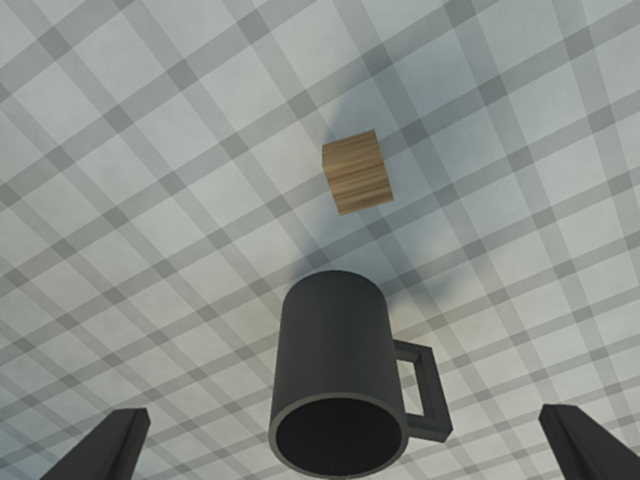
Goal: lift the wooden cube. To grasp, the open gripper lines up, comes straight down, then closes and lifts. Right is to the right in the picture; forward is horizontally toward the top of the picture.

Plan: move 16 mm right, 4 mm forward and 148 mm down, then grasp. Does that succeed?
Yes.

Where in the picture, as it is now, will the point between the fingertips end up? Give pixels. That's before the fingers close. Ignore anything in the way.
(364, 160)

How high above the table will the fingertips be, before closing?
14 mm
